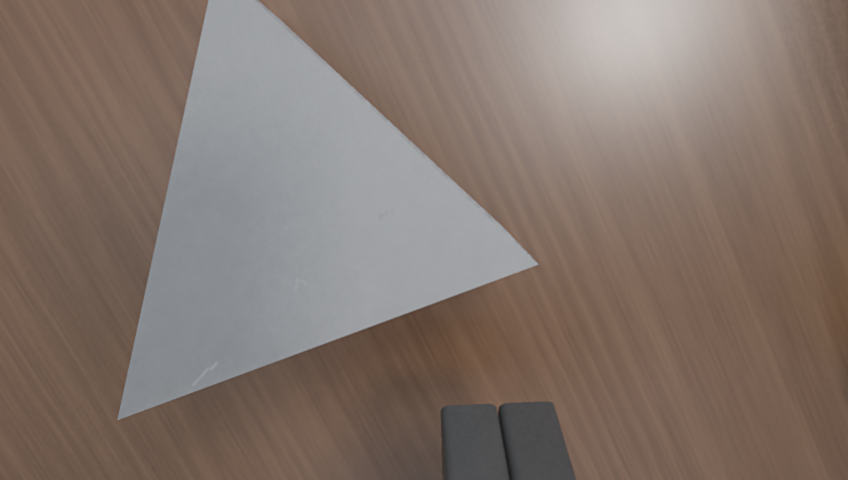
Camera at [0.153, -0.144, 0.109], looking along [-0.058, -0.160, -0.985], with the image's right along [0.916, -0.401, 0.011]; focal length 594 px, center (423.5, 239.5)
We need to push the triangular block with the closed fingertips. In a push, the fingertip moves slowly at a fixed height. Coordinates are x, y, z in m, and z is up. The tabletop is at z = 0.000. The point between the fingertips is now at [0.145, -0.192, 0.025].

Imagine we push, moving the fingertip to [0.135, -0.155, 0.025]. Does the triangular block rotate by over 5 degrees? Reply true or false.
false
